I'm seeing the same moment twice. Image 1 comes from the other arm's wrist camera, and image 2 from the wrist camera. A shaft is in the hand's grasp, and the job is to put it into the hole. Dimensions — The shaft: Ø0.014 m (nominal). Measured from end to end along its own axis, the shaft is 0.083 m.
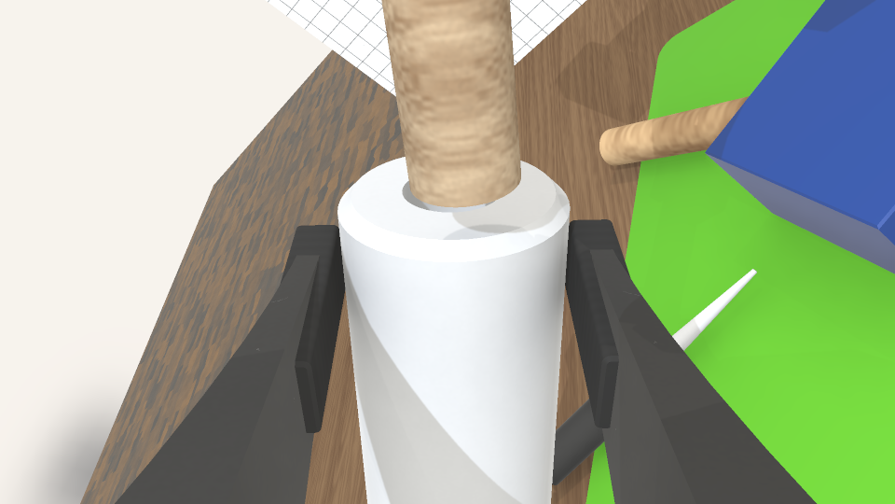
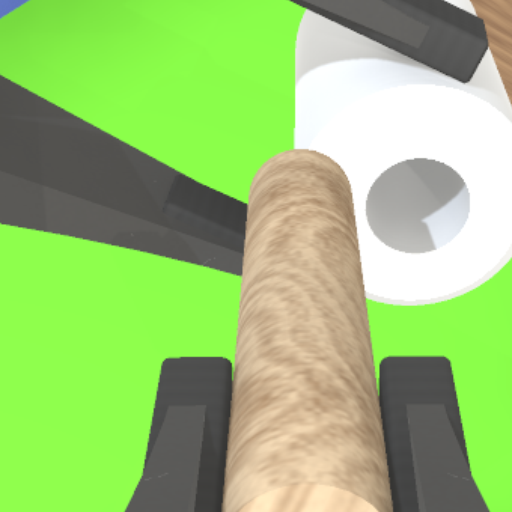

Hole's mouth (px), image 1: [452, 189]
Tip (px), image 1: [465, 180]
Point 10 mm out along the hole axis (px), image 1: [450, 126]
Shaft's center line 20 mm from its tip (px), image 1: [447, 20]
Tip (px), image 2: [300, 198]
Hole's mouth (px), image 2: [417, 206]
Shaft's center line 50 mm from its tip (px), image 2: [304, 367]
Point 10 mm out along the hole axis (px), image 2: [423, 238]
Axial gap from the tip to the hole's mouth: 10 mm
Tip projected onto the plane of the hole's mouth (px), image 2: [300, 169]
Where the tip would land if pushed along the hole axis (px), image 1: [466, 247]

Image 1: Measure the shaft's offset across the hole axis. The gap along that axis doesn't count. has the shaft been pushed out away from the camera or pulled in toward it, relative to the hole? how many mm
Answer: pulled in toward the camera, 18 mm

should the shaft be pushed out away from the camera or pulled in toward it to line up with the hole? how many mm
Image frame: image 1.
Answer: pushed out away from the camera, 18 mm

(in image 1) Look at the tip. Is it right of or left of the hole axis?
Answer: Right

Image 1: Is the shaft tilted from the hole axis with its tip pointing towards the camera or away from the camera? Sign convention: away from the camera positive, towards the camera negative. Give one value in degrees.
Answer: 2

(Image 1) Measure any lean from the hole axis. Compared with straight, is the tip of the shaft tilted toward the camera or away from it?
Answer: The tip is tilted 2° away from the camera.

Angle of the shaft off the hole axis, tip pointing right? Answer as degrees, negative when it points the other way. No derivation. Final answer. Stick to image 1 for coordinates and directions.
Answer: 5

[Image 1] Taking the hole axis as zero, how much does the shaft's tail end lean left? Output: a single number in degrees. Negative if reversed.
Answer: 5
